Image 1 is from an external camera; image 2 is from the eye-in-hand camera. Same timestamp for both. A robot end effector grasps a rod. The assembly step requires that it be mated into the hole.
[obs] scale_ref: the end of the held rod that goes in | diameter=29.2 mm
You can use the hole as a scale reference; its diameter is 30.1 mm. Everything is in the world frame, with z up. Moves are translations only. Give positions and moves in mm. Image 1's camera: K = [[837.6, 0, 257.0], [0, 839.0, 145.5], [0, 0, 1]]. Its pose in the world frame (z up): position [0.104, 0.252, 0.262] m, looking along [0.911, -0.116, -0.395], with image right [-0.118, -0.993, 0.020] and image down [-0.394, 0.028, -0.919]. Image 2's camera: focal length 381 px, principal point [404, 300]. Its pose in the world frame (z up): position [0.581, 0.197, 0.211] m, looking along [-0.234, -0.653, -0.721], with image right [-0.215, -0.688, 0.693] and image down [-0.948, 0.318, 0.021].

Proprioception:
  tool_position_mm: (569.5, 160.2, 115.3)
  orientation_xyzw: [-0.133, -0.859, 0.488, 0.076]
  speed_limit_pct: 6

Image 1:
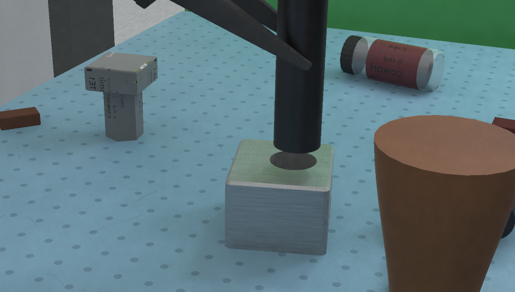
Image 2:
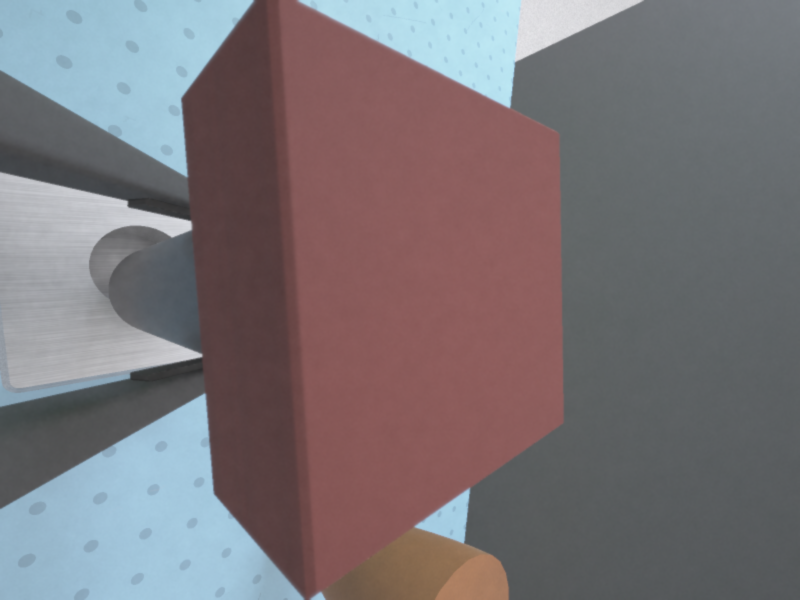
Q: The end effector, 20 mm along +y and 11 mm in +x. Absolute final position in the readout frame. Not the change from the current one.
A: (580.5, 180.2, 115.3)

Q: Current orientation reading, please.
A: [-0.133, -0.859, 0.488, 0.076]
